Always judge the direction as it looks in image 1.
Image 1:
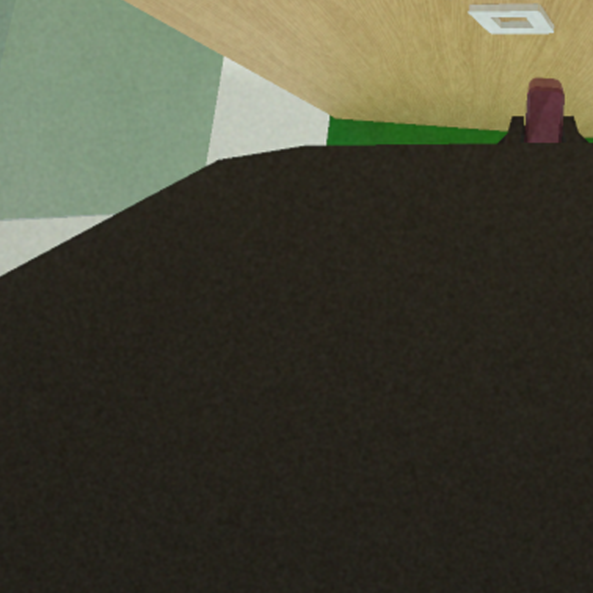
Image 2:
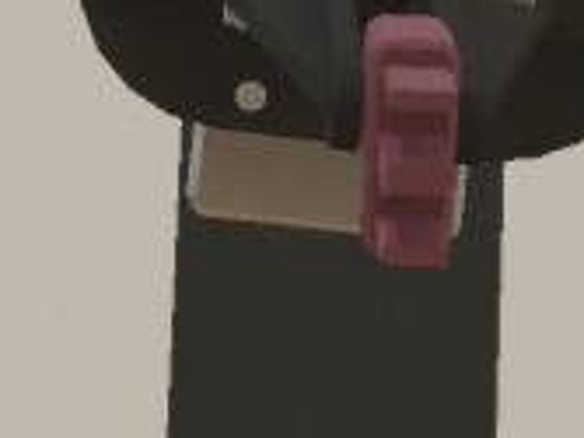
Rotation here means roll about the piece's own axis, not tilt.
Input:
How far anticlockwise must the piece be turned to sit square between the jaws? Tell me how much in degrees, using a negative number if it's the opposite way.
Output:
4

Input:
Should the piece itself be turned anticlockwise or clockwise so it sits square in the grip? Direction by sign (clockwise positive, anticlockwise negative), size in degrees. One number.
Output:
-4
